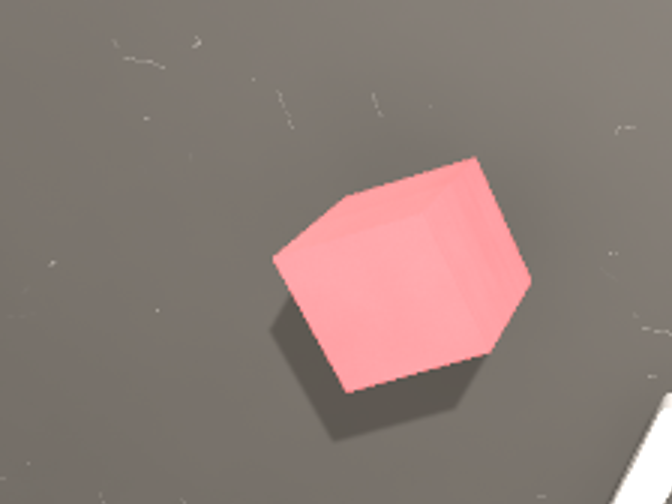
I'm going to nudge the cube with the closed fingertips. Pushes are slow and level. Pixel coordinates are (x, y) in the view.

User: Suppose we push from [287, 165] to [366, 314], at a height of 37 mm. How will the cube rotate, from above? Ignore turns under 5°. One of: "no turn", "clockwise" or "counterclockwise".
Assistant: counterclockwise
